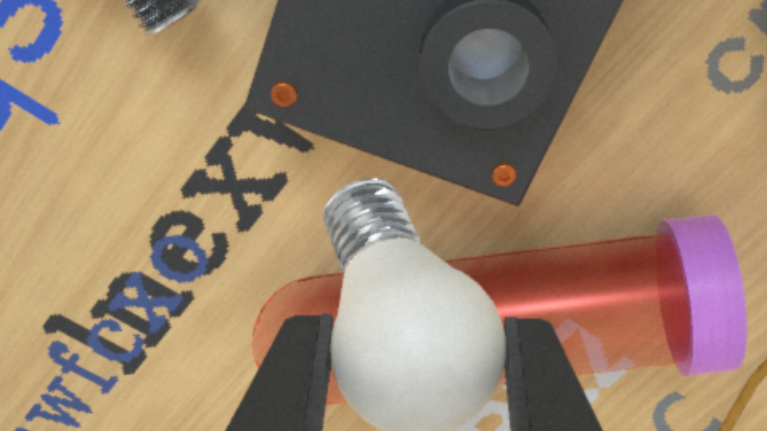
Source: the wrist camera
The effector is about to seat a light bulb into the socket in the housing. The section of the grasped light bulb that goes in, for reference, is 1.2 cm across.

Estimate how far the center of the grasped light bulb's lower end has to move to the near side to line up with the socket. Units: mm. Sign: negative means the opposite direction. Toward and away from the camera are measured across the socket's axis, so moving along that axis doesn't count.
+16
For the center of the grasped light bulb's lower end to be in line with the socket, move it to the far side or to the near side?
Near side
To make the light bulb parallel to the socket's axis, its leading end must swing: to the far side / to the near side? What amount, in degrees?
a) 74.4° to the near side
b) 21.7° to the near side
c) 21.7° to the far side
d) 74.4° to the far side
c
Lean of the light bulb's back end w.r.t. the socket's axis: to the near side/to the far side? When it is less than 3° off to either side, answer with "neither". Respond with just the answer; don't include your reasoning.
Far side
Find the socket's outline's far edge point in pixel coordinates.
(487,105)
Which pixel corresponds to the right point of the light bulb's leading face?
(397,194)
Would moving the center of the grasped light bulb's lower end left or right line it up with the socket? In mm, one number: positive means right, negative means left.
+19
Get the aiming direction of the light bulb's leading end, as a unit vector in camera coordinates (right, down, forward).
[-0.37, -0.74, 0.57]
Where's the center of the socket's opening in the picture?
(488,68)
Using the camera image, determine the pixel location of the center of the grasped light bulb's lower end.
(360,204)
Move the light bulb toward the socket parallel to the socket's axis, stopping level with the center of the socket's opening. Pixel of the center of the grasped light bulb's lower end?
(366,161)
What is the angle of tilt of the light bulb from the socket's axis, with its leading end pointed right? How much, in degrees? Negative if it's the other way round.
-19.8
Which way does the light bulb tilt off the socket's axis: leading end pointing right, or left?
Left
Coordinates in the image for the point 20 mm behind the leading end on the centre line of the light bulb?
(404,312)
